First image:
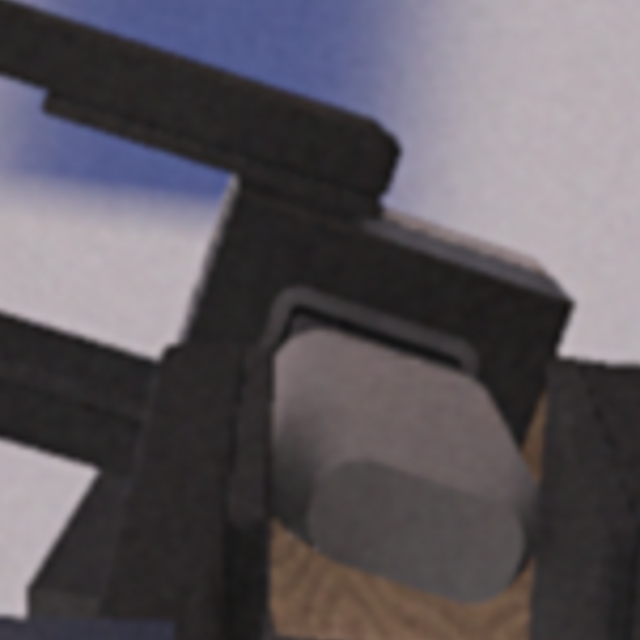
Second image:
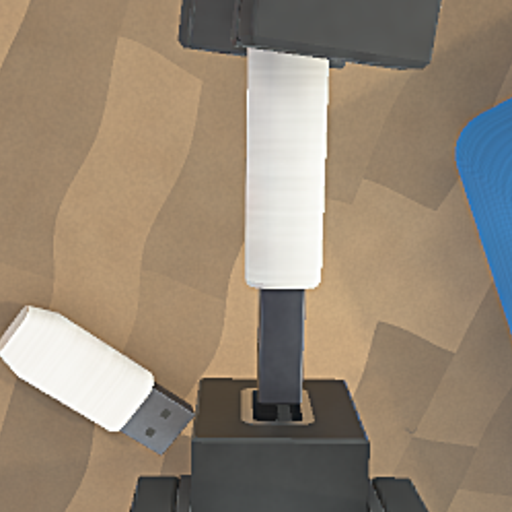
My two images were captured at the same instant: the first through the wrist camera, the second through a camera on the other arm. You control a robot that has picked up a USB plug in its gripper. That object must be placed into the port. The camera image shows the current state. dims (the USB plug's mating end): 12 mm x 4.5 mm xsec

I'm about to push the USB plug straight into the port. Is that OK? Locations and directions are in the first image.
Yes. It's lined up and straight, so slide it straight in.
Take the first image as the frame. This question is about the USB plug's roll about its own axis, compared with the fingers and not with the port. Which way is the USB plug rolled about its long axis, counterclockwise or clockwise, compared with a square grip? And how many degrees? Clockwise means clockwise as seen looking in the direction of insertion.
17 deg clockwise
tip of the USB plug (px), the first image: (368, 371)
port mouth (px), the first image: (366, 364)
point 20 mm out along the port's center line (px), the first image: (385, 426)
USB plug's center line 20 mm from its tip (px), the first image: (387, 436)
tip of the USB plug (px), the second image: (278, 390)
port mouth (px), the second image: (276, 405)
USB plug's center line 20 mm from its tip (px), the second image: (283, 199)
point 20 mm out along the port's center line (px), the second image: (280, 216)
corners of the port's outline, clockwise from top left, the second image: (251, 390), (297, 391), (303, 421), (253, 421)
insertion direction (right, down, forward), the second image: [0.00, 0.95, 0.32]
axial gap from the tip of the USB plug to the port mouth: 1.6 mm
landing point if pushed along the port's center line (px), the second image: (277, 405)
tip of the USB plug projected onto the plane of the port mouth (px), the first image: (366, 367)
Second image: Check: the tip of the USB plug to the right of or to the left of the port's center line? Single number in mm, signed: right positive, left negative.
0.2
